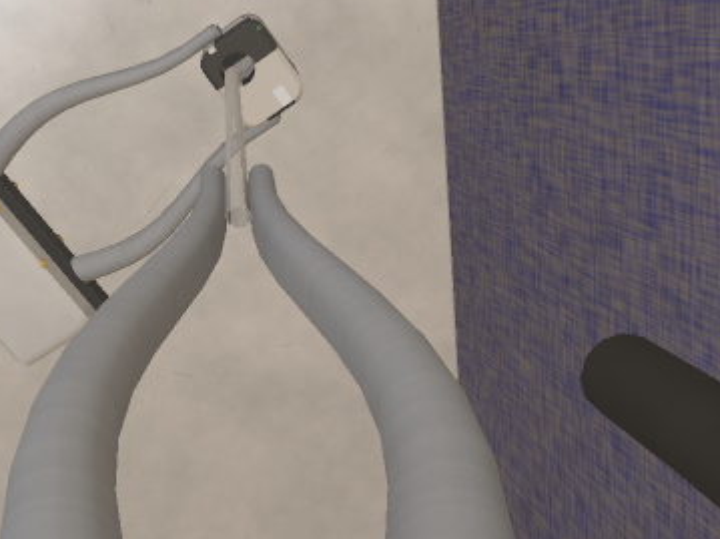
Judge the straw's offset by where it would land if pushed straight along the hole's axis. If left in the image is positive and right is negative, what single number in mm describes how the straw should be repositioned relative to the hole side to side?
-2.5 mm
